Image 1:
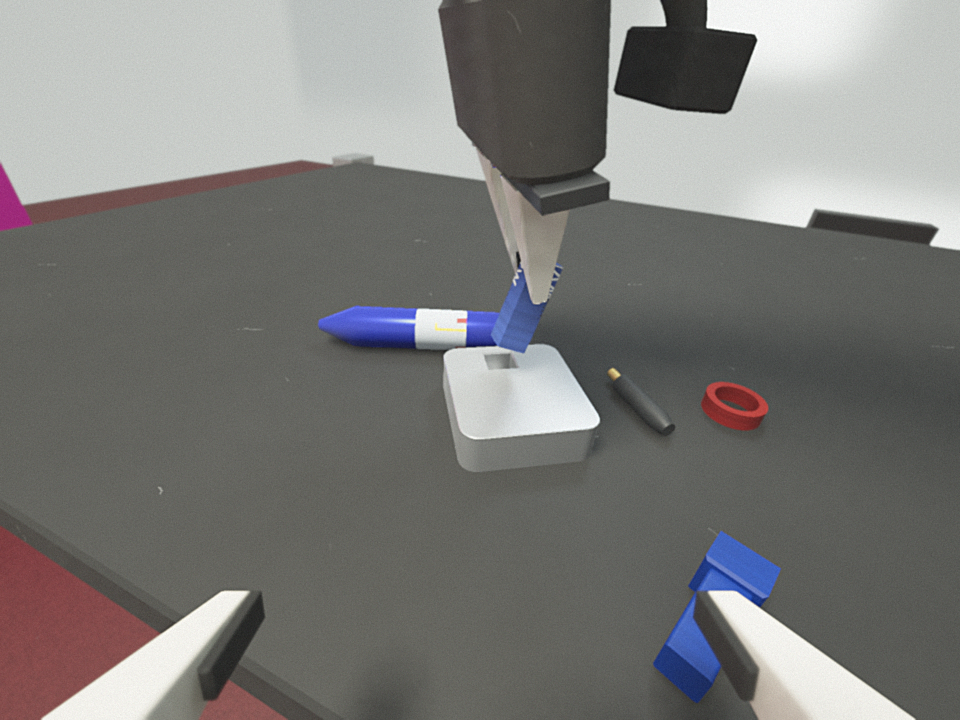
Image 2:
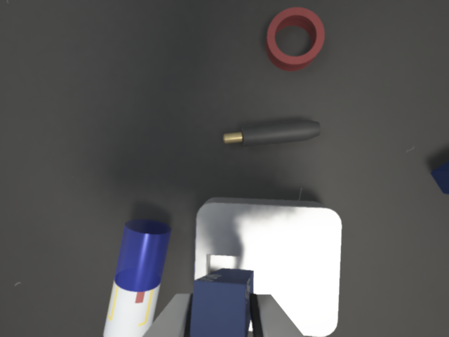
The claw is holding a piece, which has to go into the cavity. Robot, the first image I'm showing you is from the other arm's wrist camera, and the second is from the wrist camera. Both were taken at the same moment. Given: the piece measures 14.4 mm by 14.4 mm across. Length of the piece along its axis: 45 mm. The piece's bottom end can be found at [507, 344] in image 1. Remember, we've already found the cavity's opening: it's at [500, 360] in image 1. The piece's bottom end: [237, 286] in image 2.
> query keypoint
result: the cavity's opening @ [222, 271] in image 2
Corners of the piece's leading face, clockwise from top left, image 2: [222, 267], [254, 269], [253, 306], [220, 303]
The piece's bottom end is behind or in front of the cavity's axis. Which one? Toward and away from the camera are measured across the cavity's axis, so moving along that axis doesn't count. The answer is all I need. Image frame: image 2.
In front
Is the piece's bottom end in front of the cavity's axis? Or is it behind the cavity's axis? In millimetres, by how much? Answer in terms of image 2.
1.0 mm in front
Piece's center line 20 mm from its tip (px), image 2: [231, 294]
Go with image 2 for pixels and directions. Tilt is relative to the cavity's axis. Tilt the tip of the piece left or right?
Left
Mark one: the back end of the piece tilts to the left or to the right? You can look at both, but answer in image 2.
left
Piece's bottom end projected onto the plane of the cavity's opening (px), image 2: [238, 271]
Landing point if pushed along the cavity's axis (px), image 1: [504, 368]
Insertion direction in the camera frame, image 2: [0.07, -0.02, 1.00]
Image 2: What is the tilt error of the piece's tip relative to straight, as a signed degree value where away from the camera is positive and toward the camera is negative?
+19.0°
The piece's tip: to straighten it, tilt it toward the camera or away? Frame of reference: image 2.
Toward, by 19.0°.
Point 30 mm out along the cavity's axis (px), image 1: [505, 309]
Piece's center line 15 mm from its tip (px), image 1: [518, 317]
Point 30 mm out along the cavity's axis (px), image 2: [216, 307]
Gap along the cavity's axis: 14.5 mm
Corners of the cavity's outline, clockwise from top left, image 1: [483, 353], [510, 351], [517, 367], [489, 369]
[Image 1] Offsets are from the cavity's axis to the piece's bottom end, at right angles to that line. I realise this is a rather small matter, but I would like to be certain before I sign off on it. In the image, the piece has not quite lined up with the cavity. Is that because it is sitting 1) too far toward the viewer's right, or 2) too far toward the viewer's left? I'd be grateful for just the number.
1
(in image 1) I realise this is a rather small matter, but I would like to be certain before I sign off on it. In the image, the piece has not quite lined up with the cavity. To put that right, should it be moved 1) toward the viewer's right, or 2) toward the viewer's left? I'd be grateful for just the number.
2
